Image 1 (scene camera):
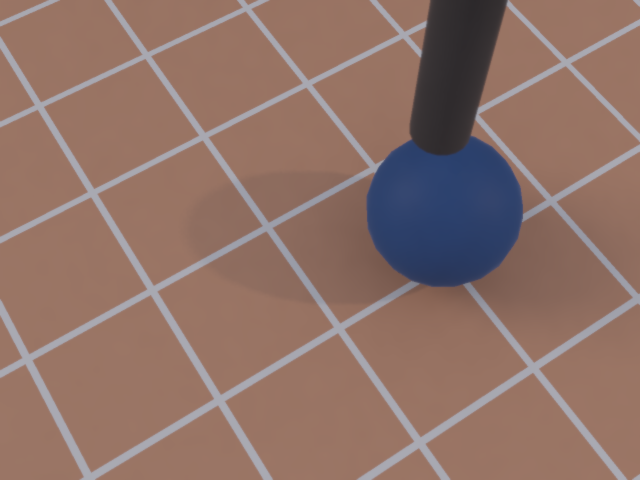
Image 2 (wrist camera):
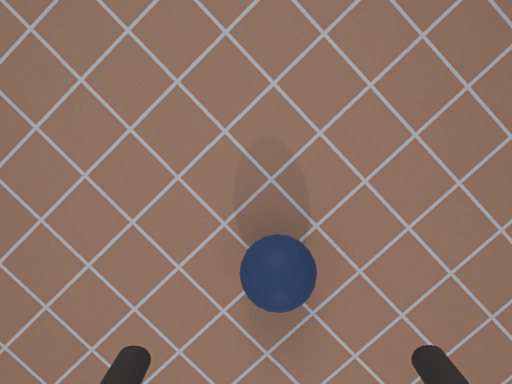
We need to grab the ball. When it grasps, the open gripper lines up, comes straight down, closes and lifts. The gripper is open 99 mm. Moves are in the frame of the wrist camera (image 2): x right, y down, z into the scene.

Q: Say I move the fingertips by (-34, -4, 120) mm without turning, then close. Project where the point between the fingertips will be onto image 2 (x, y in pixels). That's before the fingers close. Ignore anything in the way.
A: (218, 281)

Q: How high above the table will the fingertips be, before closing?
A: 34 mm

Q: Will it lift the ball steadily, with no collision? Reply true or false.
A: false

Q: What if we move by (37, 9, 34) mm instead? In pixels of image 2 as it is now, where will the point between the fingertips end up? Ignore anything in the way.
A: (356, 349)

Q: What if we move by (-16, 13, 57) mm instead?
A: (243, 339)

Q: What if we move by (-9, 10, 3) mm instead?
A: (256, 379)

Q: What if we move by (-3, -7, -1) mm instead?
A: (271, 340)

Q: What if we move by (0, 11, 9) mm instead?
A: (279, 375)

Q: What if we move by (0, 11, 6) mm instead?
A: (279, 380)

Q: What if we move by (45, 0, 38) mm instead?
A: (372, 327)
